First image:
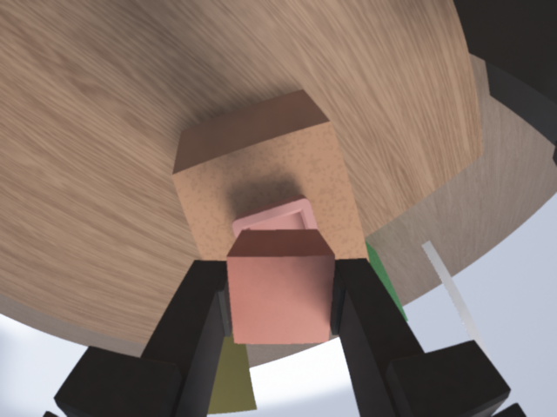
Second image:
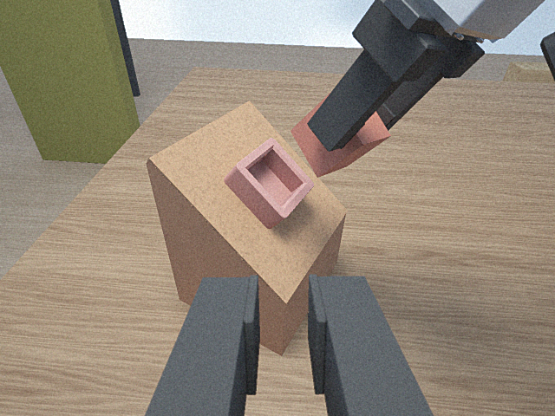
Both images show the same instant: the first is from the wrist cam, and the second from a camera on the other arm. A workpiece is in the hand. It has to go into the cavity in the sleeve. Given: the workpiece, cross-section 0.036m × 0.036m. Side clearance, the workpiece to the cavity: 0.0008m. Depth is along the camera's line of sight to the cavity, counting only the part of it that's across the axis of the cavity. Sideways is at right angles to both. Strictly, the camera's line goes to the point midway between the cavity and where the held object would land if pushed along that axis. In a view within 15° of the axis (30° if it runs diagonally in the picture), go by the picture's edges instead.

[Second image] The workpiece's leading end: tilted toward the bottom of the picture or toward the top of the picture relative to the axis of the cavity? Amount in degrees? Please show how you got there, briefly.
Leading end at (319, 149)
10 mm back along its center line: (329, 141)
If it were straight, that would be at (329, 141)
The difference has a component of 0.4 px toward the bottom of the picture
At about 1.5 px/mm, that's 0.4 / 1.5 = 0.3 mm
Its rear end leans asin(0.3 / 10) = 2° that way, so its leading end points toward the top of the picture
=> 2 deg up

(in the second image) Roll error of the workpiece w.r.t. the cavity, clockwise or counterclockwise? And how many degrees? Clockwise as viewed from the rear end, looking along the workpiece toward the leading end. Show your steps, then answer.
Across its leading end, its midline runs from (306, 127) to (332, 172)
Matched to the cavity, that would run from (302, 129) to (336, 169)
So it's rolled about 17° clockwise
=> 17 deg clockwise
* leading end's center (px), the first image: (279, 264)
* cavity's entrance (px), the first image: (281, 247)
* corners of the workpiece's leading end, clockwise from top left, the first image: (241, 229), (317, 228), (314, 296), (245, 296)
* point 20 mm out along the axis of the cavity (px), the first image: (282, 257)
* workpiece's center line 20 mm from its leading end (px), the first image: (280, 281)
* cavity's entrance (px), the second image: (278, 175)
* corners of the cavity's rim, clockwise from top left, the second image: (248, 168), (274, 147), (305, 181), (282, 206)
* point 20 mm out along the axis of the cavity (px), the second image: (293, 162)
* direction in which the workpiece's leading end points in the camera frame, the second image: [-0.57, 0.40, 0.72]
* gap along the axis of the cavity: 44.4 mm
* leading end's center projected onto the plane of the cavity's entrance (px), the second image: (283, 180)
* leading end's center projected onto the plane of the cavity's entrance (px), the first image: (278, 239)

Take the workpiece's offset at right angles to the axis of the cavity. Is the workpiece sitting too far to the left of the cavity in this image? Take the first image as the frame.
Yes

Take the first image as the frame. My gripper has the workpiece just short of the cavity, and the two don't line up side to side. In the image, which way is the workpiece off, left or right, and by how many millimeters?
Left, 1.5 mm

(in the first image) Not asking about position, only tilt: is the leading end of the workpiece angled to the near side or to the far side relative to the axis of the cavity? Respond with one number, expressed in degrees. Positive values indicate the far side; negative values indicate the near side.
1
